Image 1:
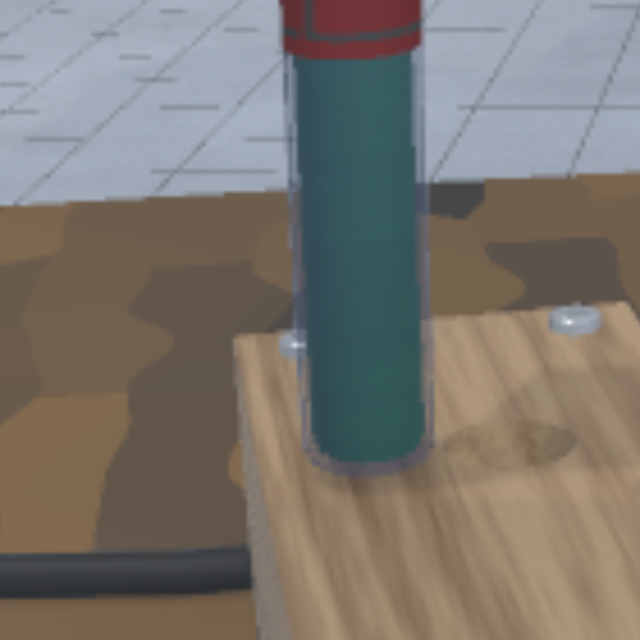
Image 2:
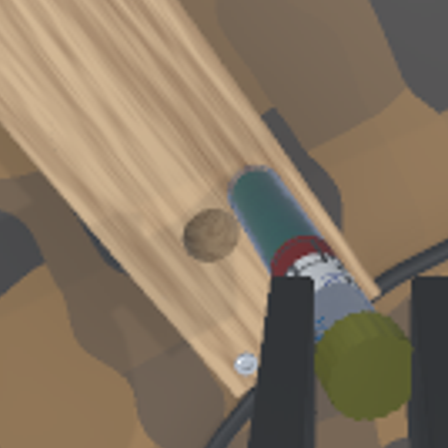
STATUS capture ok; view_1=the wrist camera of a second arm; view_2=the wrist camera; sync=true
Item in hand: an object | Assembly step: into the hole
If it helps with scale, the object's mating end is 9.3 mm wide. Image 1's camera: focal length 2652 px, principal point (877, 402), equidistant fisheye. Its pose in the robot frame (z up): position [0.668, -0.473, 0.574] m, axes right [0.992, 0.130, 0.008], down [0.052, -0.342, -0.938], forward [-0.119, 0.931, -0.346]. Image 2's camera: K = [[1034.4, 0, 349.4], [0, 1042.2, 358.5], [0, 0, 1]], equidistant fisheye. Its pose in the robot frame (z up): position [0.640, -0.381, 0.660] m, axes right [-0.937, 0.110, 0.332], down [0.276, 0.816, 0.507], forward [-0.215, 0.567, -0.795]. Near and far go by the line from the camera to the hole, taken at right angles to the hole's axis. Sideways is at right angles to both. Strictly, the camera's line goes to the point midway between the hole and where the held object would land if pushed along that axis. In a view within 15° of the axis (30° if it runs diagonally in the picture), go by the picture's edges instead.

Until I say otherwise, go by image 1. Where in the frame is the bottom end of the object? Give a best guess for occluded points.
(369, 454)

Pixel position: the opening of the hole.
(508, 444)

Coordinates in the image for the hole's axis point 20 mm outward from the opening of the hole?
(497, 173)

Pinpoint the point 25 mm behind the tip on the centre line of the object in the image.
(354, 104)

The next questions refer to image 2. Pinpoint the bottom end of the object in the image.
(253, 189)

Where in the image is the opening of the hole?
(211, 235)

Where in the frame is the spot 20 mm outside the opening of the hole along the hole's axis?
(240, 290)

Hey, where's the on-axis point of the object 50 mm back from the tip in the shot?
(350, 339)

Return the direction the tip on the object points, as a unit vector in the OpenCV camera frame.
[-0.32, -0.50, 0.80]

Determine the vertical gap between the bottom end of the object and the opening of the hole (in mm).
1.4 mm

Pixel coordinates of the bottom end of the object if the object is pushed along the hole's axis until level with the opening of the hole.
(251, 186)

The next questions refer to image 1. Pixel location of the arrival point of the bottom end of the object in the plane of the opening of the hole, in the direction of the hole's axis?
(370, 473)

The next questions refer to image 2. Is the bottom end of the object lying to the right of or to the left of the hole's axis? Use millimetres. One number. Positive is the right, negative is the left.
9.9

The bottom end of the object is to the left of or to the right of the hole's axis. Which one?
right

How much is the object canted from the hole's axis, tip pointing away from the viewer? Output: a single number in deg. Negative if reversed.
1

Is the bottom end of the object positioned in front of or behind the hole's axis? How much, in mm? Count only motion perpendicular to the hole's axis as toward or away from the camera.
in front, 4.0 mm
